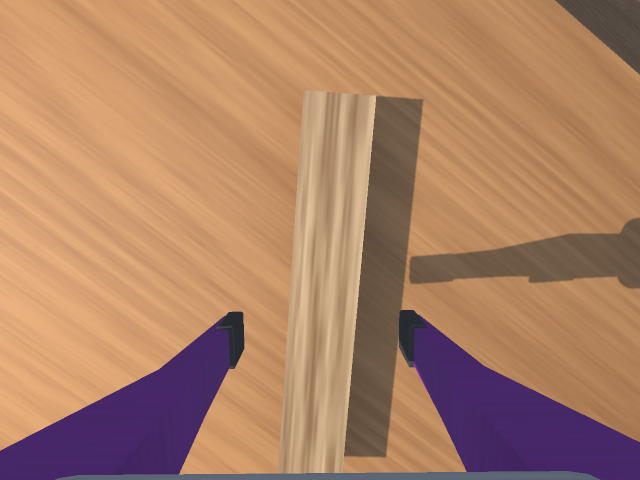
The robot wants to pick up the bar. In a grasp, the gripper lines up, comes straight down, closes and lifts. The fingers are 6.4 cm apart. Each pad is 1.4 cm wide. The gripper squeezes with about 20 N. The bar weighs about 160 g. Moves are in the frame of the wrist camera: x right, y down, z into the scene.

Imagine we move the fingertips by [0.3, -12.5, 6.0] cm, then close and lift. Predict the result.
A finger catches its edge, and pushes it aside.

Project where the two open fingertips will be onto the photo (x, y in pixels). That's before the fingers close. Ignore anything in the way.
[271, 87] and [383, 86]

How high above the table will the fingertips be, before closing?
1.3 cm
